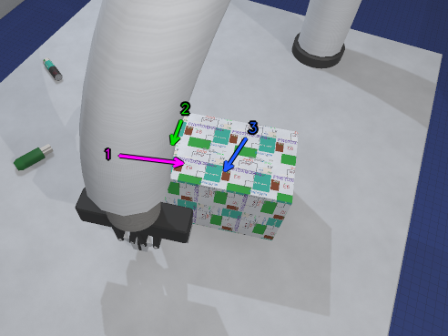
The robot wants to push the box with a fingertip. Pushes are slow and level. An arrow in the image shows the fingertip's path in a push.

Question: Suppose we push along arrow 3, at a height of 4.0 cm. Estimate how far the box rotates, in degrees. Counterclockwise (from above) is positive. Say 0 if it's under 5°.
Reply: 0
